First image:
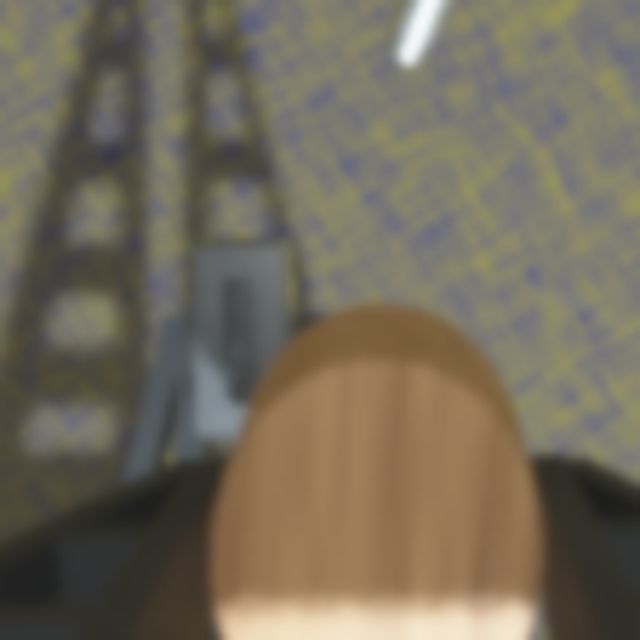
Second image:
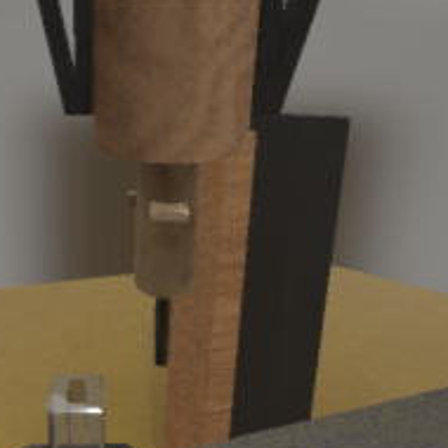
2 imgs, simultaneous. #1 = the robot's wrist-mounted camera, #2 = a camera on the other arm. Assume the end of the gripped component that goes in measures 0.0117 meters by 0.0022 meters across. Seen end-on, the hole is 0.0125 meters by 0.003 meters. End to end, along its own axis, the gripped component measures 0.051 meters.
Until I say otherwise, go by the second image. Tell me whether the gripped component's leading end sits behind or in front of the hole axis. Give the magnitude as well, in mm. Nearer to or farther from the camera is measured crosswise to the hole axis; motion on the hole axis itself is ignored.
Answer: in front, 2.7 mm
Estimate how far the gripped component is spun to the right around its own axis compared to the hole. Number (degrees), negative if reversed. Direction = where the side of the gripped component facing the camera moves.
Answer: -3.8
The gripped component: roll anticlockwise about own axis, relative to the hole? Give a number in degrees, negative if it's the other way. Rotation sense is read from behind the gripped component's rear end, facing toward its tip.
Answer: -3.8
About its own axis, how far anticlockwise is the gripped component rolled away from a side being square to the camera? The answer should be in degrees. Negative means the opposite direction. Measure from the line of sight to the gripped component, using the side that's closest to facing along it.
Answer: +1.9
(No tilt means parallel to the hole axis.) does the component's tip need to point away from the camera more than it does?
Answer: no
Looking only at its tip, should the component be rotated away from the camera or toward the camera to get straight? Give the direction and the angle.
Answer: Toward the camera, 7.3°
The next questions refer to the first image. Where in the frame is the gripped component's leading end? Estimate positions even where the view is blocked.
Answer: (384, 381)
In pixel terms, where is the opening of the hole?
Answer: (239, 341)
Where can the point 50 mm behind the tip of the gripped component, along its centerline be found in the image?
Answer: (377, 551)
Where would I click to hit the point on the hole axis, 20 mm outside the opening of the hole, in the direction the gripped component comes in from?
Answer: (216, 360)
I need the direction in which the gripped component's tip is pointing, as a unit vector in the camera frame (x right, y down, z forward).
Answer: [-0.01, -0.22, 0.97]
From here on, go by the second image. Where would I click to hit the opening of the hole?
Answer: (76, 390)
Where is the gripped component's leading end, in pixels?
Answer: (160, 351)
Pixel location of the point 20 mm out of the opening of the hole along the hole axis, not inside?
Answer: (73, 272)
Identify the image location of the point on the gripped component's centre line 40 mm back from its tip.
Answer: (172, 83)
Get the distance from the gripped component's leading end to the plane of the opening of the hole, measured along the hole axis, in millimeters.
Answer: 7.6 mm
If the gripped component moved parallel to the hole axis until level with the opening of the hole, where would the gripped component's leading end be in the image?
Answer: (159, 396)
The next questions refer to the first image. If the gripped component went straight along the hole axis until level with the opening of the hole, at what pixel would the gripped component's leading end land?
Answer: (386, 373)
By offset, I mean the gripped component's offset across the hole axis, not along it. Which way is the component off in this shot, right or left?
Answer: It's off to the right.
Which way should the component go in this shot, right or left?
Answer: It should go left.
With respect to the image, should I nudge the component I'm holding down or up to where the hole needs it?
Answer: up
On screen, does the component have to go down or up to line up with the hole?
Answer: Up
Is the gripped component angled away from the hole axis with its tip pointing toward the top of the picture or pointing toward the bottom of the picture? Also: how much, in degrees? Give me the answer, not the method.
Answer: up, 7.3°
